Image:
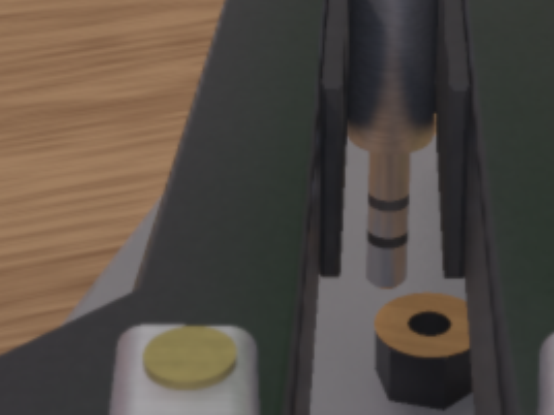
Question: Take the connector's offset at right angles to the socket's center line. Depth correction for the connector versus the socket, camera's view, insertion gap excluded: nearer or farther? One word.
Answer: farther
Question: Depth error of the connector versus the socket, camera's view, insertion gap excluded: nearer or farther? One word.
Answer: nearer
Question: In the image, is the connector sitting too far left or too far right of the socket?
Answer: Left
